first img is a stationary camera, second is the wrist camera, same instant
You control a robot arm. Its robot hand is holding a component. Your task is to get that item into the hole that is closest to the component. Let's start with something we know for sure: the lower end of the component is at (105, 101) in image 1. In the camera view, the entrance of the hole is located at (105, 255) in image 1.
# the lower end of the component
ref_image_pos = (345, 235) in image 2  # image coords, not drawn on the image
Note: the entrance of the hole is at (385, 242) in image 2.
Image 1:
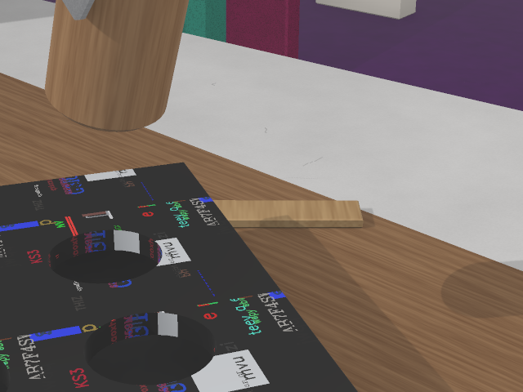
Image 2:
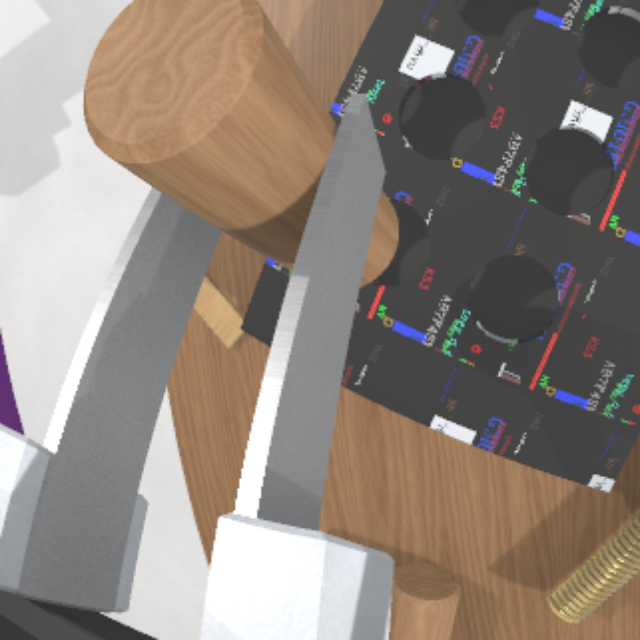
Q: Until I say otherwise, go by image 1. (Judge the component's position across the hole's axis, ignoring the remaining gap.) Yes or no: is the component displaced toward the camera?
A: Yes
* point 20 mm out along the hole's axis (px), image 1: (101, 190)
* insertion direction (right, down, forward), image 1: [-0.01, 0.91, 0.42]
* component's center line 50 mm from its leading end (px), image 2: (269, 166)
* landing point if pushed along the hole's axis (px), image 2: (385, 231)
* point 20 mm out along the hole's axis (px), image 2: (371, 244)
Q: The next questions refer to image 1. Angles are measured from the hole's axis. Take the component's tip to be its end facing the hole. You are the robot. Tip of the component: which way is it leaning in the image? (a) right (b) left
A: b
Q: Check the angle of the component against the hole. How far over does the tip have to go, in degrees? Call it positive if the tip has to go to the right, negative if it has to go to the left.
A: +10°
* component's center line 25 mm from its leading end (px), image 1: (119, 16)
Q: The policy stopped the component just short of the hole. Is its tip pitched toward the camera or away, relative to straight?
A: Its tip is pitched away from the camera.
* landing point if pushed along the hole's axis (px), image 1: (113, 260)
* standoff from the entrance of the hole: 47 mm
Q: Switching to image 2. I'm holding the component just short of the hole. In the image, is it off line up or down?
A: up
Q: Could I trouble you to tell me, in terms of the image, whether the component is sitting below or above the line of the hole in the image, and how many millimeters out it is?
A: Above, 4 mm
